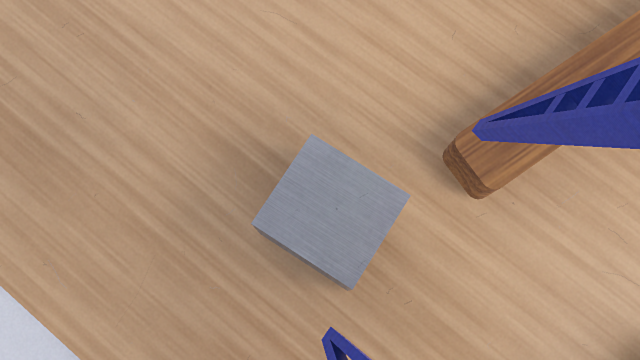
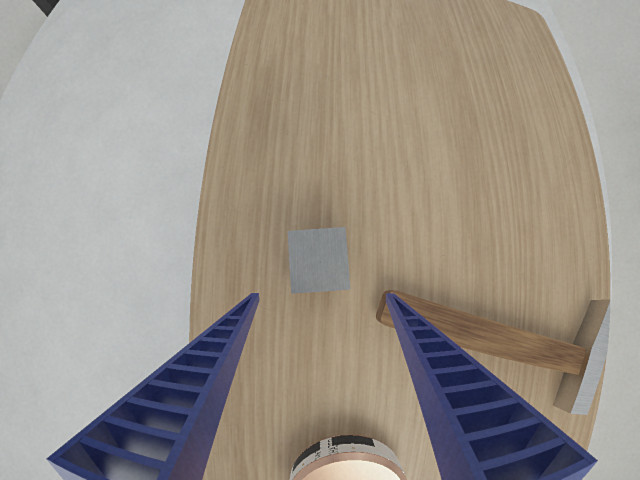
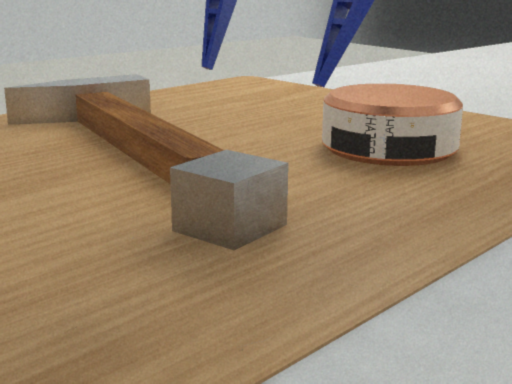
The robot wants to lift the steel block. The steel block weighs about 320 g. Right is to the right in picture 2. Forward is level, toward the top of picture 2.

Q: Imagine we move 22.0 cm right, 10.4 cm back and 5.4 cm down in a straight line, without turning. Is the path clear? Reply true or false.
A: false
